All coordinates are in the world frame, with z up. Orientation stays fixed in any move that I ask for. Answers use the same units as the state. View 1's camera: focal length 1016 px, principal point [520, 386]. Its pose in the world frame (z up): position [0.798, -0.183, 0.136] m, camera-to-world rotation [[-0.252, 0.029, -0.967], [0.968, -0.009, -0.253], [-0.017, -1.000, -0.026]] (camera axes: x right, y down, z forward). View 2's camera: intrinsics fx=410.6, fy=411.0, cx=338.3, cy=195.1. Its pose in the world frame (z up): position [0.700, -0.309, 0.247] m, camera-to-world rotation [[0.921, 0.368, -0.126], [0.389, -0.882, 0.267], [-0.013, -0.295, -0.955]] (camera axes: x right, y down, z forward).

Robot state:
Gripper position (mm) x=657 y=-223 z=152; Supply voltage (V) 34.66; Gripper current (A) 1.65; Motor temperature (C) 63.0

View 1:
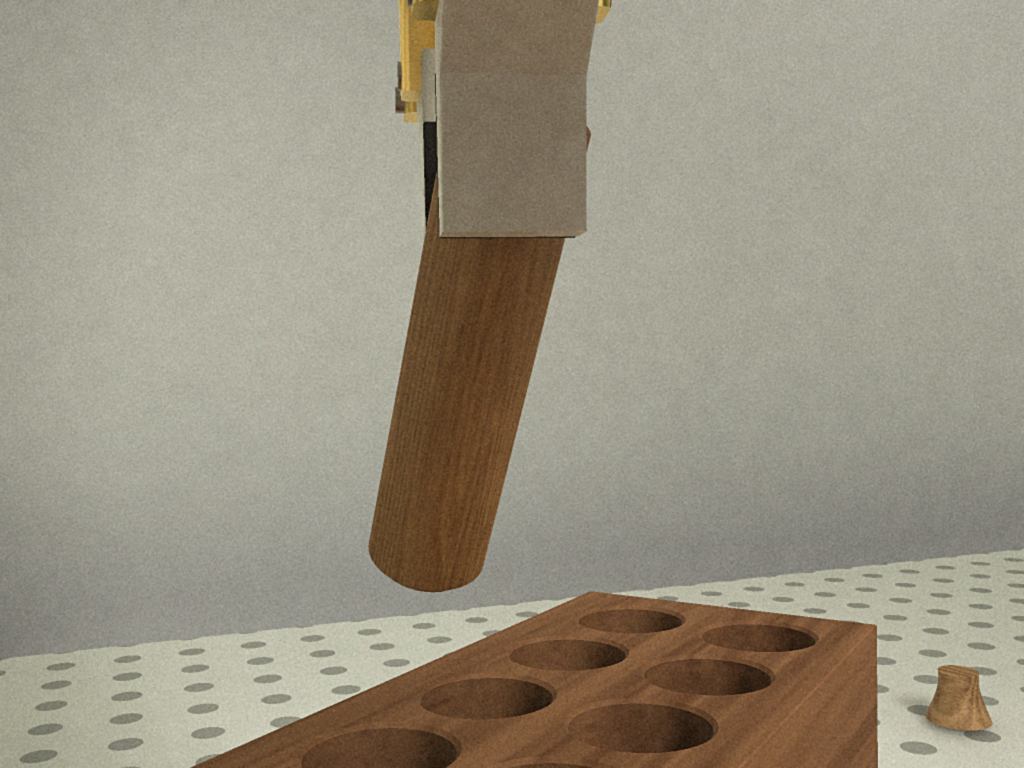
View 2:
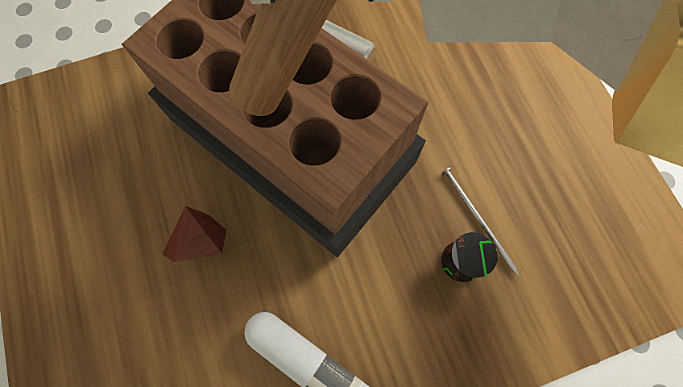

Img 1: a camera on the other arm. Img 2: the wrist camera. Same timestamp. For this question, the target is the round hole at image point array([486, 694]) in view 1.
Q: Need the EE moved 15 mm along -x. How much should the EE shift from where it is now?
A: x=-15 y=0 z=0

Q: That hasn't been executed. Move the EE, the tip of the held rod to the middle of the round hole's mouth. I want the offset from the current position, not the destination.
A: x=-3 y=10 z=-24

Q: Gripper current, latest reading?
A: 1.65 A
